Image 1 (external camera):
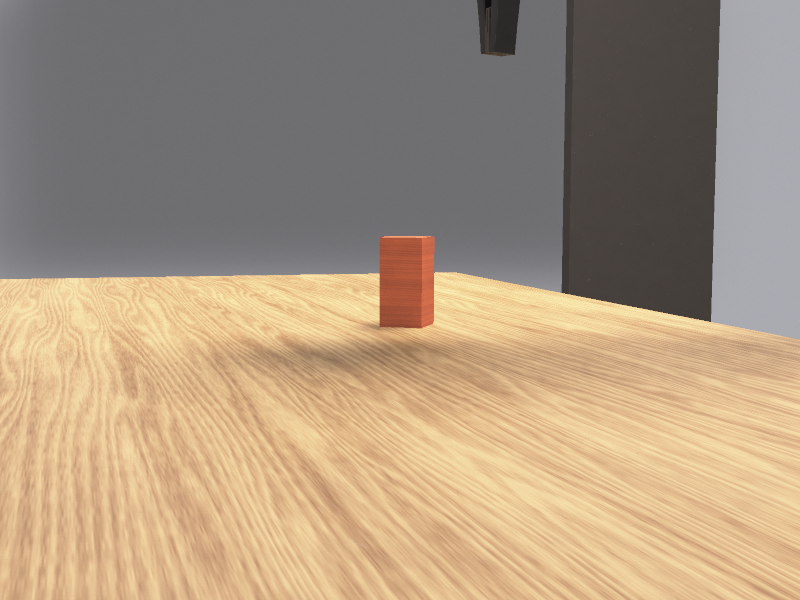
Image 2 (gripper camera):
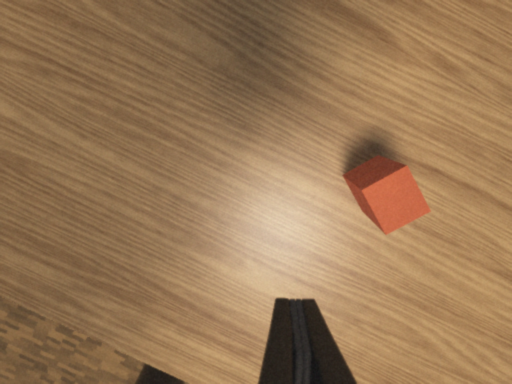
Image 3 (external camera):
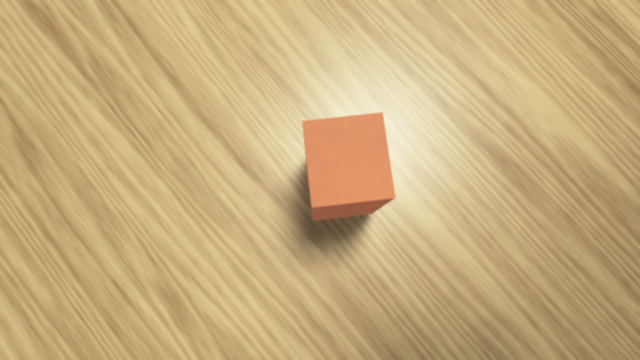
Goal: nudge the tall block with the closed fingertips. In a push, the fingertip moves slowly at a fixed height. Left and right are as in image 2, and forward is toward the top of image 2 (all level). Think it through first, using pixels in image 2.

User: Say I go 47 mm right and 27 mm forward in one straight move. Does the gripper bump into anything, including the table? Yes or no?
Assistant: Path of the gripper's tip: (294, 328) to (451, 248)
Height above the table: 189 mm to 189 mm
Nothing is in the way.
Answer: No
